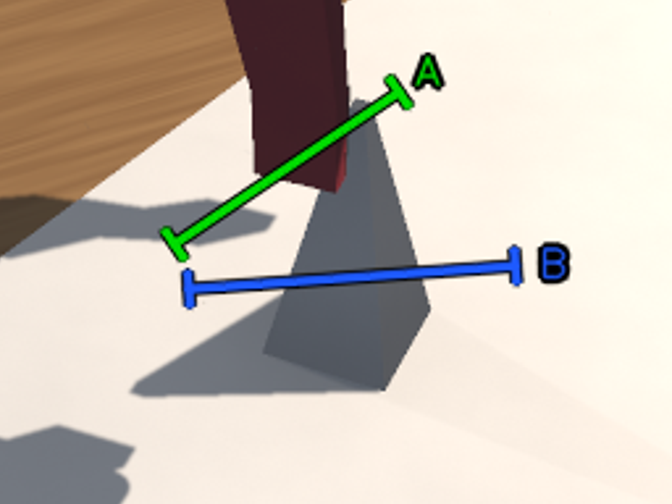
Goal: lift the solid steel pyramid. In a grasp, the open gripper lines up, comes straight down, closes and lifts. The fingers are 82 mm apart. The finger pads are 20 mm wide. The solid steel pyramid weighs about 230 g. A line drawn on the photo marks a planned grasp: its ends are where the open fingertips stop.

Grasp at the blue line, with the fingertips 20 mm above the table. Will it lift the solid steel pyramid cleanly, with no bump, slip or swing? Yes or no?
Yes
